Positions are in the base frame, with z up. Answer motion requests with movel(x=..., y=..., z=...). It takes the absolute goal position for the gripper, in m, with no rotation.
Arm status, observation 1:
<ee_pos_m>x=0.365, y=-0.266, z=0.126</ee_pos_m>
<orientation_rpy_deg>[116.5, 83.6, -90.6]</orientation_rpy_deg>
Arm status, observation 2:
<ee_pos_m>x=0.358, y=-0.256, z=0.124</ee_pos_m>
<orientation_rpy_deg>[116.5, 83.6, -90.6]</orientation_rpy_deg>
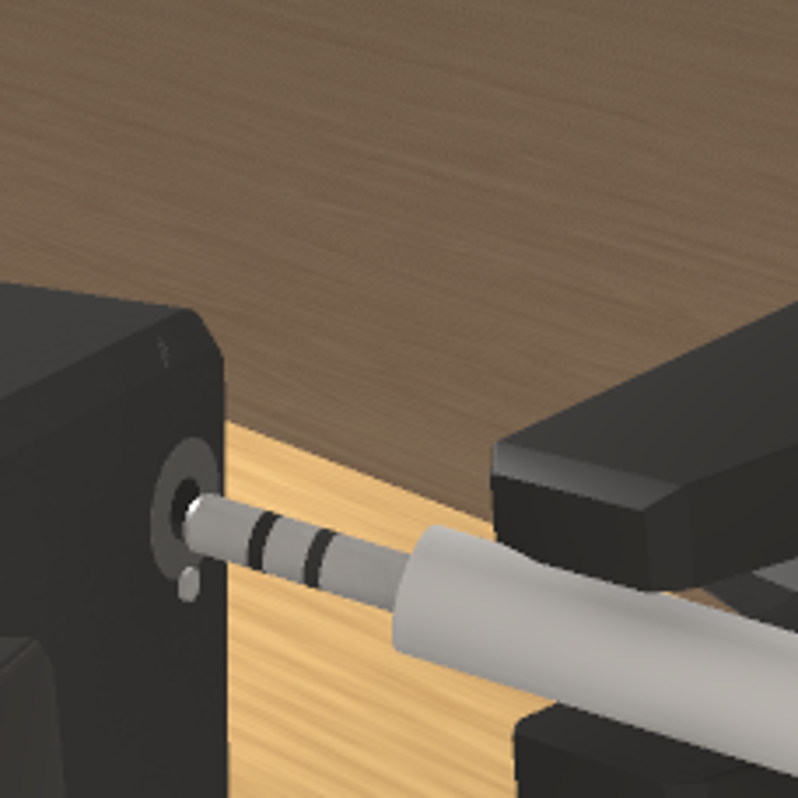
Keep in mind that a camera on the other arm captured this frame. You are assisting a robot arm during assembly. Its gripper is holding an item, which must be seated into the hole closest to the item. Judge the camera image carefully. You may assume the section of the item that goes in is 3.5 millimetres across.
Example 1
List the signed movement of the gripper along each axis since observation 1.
x=-0.007, y=0.010, z=-0.002

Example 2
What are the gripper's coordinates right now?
x=0.358, y=-0.256, z=0.124
